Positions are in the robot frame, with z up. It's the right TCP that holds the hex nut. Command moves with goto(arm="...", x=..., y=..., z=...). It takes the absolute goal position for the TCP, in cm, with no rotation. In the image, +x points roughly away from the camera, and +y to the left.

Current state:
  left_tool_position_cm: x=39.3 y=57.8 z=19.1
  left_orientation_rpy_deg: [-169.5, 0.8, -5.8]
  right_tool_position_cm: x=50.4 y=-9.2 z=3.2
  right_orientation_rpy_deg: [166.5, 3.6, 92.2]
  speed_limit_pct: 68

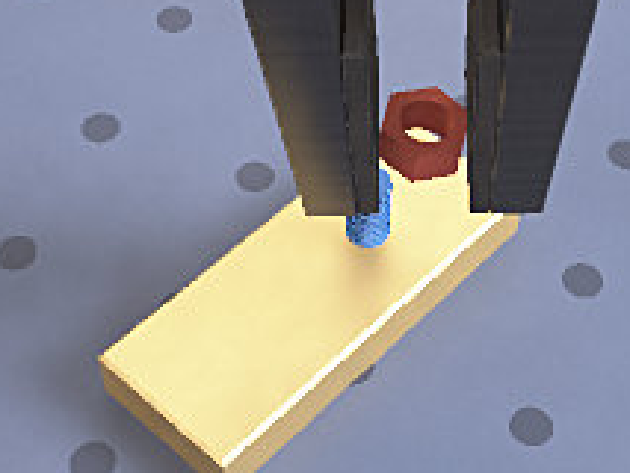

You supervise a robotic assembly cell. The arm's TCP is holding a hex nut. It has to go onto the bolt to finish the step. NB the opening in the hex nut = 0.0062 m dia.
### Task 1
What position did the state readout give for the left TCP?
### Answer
x=39.3 y=57.8 z=19.1
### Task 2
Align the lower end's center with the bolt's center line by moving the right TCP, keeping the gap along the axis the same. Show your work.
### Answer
Now at x=50.4 y=-9.2 z=3.2
Move by x=0.4 y=0.6 z=0.0
x: 50.4 + 0.4 = 50.8
y: -9.2 + 0.6 = -8.6
z: 3.2 + 0.0 = 3.2
Answer: goto(arm="right", x=50.8, y=-8.6, z=3.2)
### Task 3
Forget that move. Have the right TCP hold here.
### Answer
goto(arm="right", x=50.4, y=-9.2, z=3.2)
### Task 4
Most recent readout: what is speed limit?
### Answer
68%
